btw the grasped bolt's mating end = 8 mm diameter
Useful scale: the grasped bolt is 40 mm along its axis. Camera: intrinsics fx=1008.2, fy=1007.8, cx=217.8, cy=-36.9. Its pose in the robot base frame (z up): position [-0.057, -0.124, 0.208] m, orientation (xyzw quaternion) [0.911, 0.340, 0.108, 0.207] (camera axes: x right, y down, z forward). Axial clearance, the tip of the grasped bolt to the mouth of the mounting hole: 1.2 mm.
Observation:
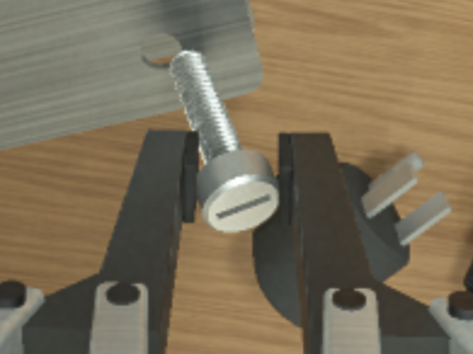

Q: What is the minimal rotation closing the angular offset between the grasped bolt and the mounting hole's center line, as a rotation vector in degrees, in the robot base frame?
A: [1, -17, 0]

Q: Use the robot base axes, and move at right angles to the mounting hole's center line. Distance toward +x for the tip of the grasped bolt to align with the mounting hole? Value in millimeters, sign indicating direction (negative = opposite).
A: -5.6

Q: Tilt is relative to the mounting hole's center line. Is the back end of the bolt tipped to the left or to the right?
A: right

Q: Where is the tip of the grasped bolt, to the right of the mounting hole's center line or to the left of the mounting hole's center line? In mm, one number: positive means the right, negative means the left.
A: 5.5

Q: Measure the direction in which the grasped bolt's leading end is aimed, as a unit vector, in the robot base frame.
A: [-0.30, -0.02, -0.95]

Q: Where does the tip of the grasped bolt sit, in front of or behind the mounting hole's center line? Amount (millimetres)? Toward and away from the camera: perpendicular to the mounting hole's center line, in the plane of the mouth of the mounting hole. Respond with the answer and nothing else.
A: behind, 2.3 mm

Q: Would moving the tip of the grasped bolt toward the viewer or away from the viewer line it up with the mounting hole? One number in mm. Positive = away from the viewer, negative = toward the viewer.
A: -2.3

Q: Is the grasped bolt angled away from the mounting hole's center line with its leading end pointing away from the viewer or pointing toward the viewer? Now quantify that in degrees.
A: toward, 11.2 deg

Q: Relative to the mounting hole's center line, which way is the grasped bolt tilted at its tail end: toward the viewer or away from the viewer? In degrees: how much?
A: away, 11.2 deg

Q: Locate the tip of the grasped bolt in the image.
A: (187, 63)

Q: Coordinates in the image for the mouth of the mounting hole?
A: (160, 51)

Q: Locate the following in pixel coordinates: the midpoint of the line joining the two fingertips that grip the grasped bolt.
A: (237, 158)

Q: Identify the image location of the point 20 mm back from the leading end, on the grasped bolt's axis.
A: (213, 130)

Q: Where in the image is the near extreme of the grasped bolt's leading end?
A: (187, 49)

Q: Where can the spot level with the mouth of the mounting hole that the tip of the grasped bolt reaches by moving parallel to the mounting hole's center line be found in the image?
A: (186, 60)

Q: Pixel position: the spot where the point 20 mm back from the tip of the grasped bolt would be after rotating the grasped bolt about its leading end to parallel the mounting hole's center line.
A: (189, 118)

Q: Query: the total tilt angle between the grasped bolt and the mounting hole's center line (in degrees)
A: 17.4 deg
